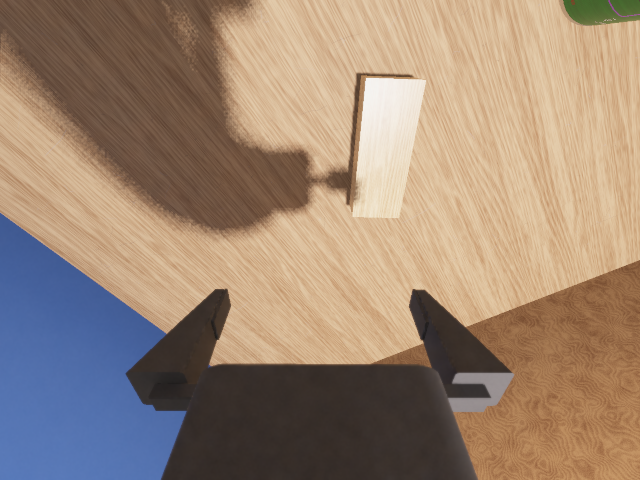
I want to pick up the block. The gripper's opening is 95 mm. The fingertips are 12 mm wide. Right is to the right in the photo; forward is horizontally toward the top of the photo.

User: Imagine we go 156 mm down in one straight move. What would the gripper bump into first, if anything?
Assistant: Nothing
